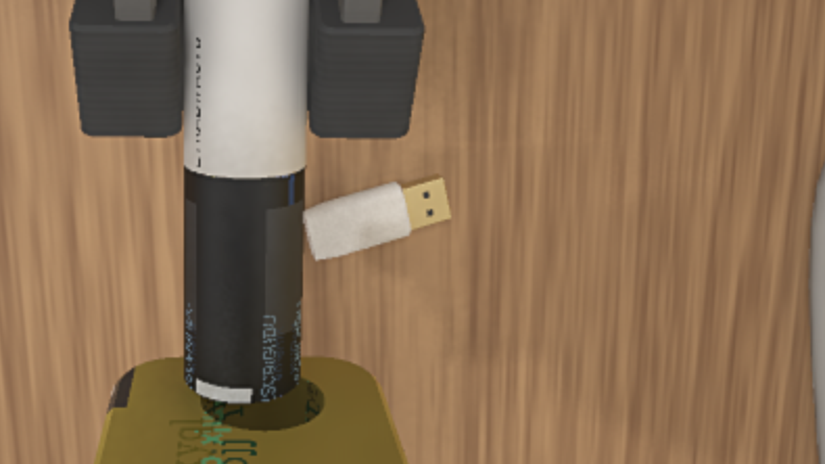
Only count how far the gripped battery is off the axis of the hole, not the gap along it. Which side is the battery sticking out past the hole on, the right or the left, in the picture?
left
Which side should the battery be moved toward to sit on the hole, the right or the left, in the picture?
right
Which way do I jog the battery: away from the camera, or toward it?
toward
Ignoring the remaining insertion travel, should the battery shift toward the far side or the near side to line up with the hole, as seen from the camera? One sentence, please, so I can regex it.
It should shift toward the near side.
